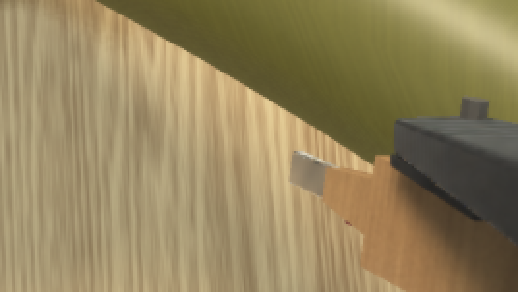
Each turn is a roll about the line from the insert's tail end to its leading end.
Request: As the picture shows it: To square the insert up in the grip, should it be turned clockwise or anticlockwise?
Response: Anticlockwise
